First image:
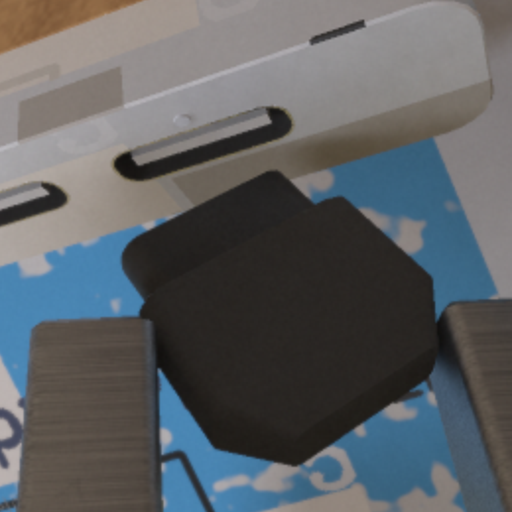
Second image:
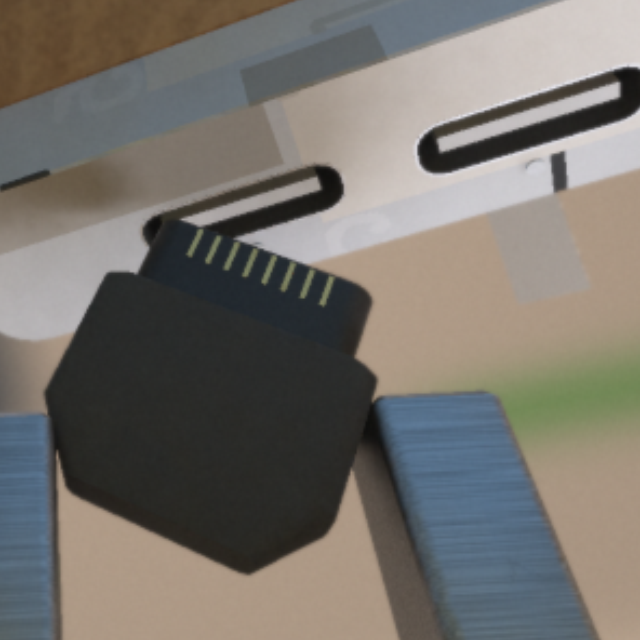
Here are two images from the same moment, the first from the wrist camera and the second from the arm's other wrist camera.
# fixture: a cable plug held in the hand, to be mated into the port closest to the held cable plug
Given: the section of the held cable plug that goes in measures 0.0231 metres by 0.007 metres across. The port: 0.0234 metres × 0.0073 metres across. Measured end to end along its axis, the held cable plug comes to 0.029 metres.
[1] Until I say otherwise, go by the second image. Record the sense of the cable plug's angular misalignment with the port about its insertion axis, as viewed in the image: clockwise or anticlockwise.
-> clockwise

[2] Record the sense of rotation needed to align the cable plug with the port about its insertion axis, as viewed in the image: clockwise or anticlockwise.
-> anticlockwise

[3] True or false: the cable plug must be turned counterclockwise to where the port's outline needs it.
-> True

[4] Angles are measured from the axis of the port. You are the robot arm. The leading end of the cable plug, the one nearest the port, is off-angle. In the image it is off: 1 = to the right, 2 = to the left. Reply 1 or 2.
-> 1

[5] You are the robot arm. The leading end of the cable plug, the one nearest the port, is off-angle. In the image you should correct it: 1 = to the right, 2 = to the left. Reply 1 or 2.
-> 2

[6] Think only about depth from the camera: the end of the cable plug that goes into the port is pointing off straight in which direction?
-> Toward the camera

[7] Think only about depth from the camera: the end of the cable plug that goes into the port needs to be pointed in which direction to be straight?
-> Away from the camera

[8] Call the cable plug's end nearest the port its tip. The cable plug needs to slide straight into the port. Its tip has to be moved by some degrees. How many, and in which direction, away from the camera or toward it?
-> 6 degrees, away from the camera.

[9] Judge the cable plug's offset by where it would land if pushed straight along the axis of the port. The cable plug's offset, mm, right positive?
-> 1 mm

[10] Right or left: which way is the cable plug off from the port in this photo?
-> It's off to the right.

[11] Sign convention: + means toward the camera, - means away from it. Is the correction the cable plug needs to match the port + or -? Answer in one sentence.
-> The correction is -.

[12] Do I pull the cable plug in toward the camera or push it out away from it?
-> Push it out away from the camera, 1 mm.

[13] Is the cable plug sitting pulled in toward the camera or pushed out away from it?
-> Pulled in toward the camera, 1 mm.
